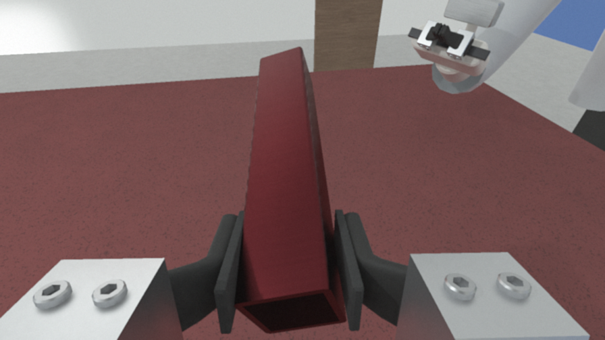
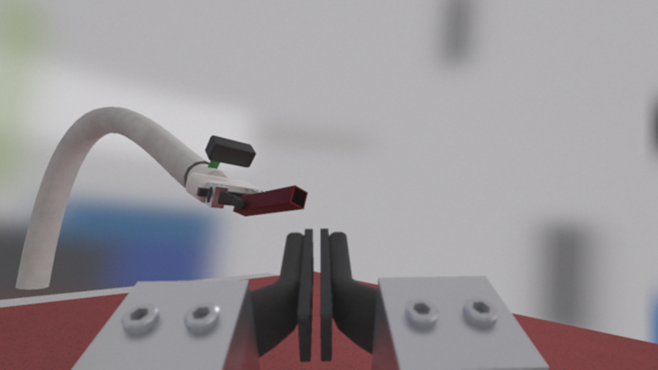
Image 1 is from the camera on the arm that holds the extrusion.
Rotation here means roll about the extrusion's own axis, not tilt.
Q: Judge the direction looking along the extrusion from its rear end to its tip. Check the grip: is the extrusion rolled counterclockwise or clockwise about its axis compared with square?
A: Counterclockwise
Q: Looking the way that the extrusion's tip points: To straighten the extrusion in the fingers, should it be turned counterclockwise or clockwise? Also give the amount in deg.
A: Clockwise, 16°
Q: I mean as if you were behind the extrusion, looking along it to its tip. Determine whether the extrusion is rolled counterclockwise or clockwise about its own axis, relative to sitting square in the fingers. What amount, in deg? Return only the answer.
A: Counterclockwise, 16°
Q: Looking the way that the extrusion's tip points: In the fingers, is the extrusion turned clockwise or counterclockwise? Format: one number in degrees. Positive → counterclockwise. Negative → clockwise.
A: 16
